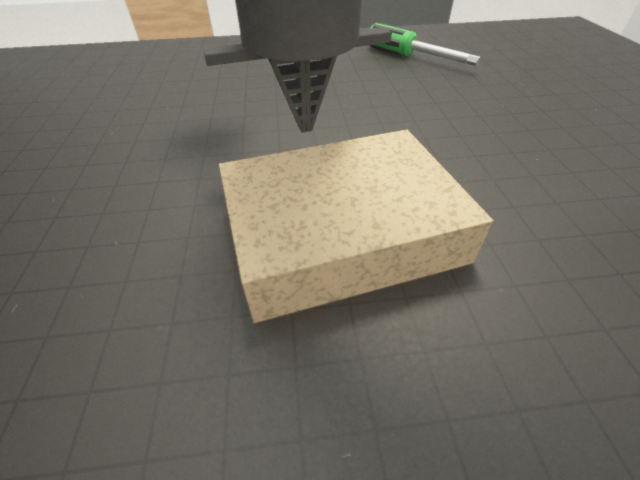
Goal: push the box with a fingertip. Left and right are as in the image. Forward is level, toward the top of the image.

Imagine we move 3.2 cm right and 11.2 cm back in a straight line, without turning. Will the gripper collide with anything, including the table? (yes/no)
yes
